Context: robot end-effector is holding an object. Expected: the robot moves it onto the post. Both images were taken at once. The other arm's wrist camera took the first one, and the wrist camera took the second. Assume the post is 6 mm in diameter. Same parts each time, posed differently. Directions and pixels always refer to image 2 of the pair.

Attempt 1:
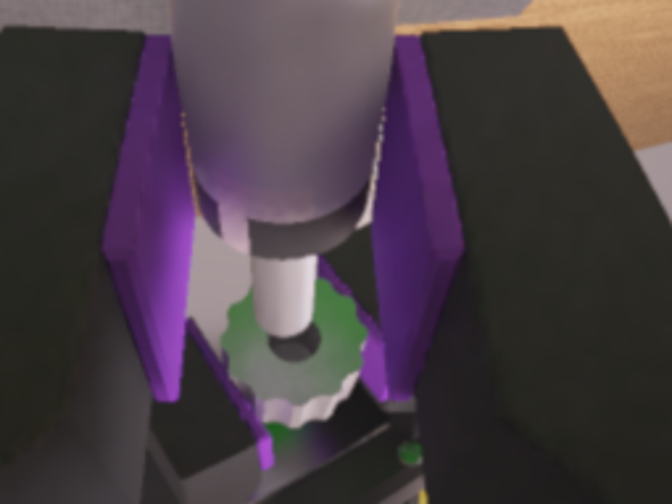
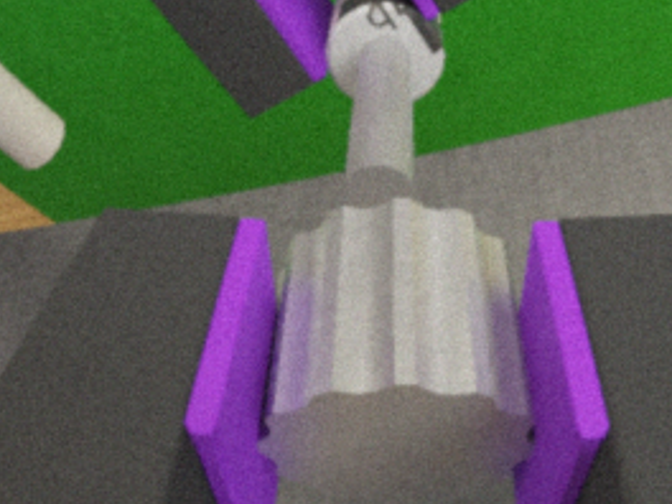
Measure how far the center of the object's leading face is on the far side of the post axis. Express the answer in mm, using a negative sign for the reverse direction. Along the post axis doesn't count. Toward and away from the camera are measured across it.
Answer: 0.0
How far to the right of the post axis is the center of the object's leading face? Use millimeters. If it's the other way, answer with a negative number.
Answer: 1.6
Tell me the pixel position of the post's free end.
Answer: (379, 193)
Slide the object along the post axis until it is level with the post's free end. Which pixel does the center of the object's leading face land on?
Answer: (397, 194)

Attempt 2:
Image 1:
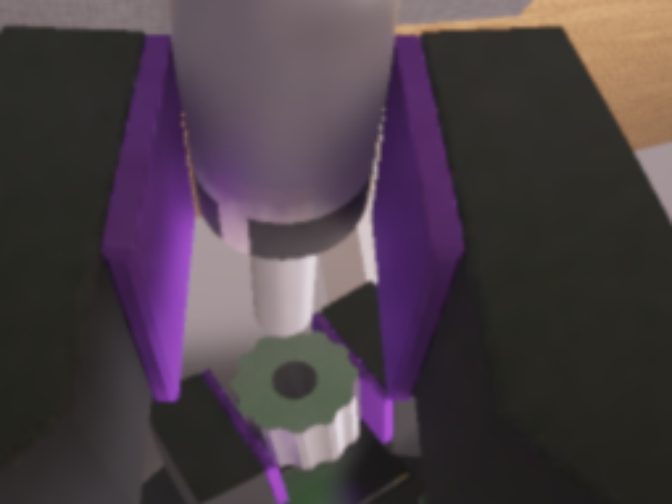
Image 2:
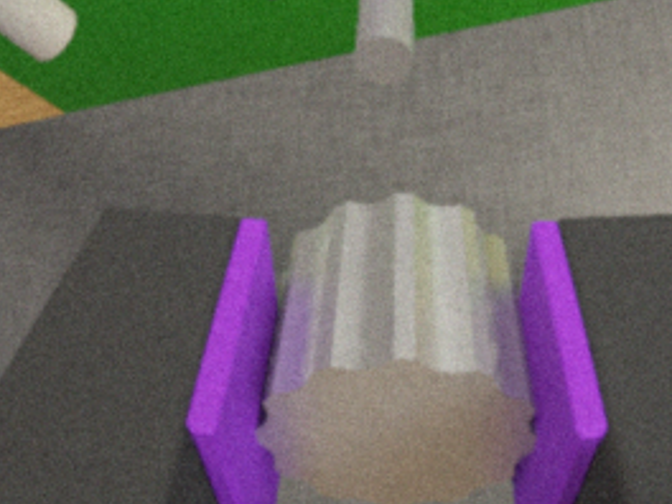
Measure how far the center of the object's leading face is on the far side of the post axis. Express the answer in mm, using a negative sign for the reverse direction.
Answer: -0.1
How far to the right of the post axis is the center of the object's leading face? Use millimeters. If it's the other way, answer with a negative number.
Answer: 1.8
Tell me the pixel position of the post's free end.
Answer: (384, 61)
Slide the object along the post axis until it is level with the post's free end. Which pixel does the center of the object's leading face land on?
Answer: (401, 61)

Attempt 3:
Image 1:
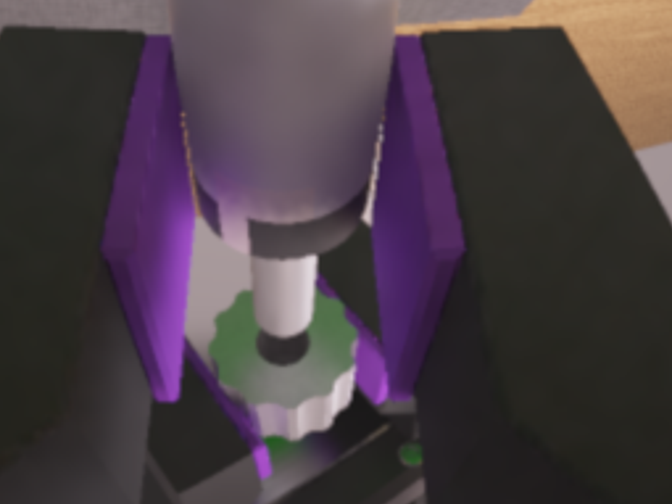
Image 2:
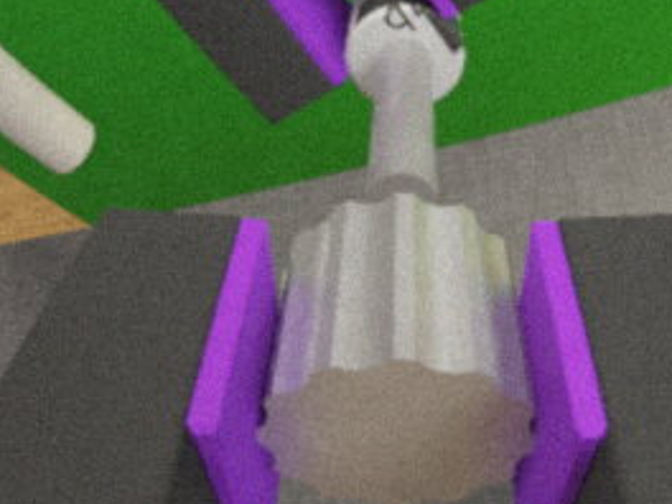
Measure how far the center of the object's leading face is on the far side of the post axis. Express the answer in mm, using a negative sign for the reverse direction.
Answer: 0.0
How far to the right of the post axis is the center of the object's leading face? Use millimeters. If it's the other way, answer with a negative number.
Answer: 0.0
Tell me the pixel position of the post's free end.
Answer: (401, 200)
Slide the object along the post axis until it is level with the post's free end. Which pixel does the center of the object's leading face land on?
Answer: (401, 200)

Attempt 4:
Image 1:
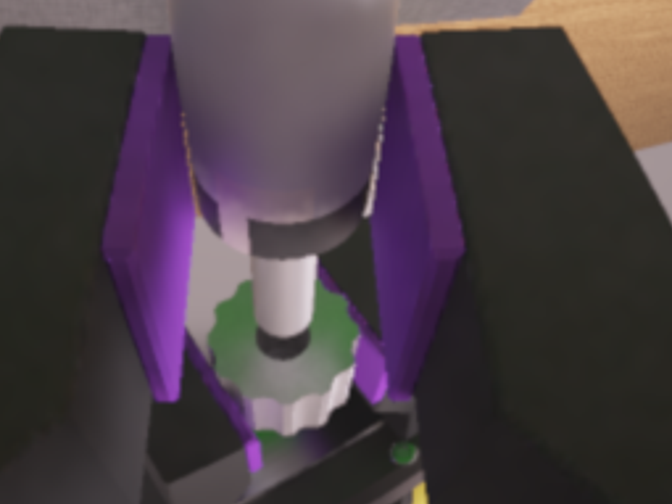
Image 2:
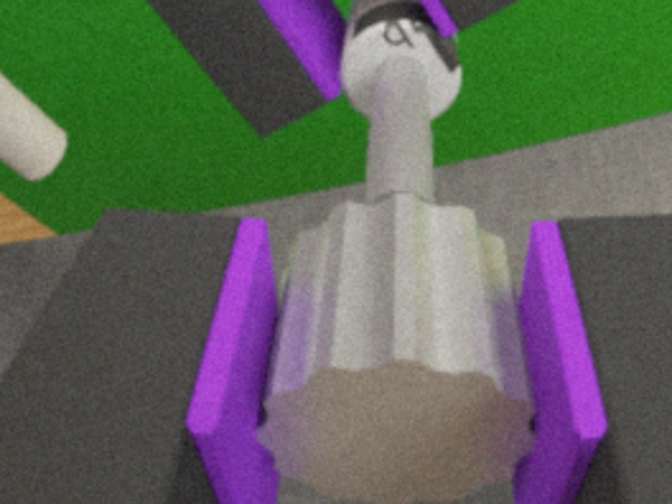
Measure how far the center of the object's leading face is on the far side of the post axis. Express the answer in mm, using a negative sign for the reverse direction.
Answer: 0.0
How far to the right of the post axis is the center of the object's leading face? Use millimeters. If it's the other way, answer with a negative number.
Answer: 0.0
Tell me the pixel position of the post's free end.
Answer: (399, 219)
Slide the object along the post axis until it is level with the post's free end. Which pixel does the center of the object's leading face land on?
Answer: (399, 219)
